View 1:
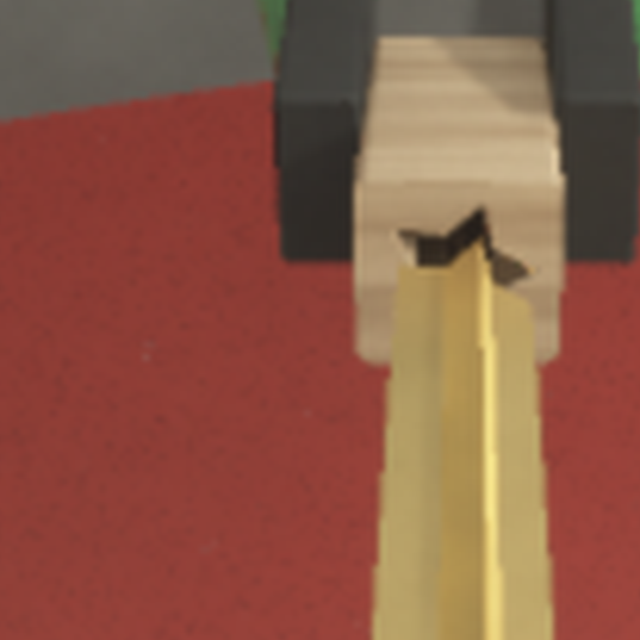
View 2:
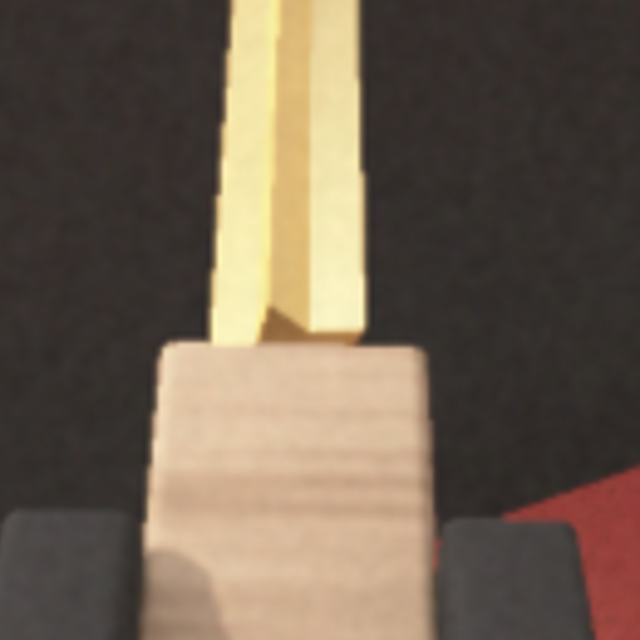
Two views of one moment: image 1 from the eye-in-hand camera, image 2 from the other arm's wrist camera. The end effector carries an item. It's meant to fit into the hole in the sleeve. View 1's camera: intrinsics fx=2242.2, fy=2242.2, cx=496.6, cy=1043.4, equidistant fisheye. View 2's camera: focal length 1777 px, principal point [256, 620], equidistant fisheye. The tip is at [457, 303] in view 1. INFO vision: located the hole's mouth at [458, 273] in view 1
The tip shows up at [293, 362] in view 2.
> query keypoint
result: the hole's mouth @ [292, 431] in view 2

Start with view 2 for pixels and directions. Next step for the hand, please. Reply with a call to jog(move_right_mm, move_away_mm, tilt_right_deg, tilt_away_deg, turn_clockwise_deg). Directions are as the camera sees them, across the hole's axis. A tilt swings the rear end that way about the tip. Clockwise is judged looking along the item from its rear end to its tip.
jog(0.0, 0.0, 0, 0, 0)
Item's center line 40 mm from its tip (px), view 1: [456, 599]
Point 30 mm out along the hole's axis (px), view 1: [456, 464]
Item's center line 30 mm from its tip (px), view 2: [298, 69]
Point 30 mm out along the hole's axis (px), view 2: [298, 115]
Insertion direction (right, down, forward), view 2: [-0.03, 0.80, -0.60]
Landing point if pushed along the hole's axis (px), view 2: [292, 431]
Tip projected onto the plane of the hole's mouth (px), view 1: [458, 273]
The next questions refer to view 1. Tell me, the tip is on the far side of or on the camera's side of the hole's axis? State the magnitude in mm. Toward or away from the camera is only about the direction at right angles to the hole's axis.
0 mm
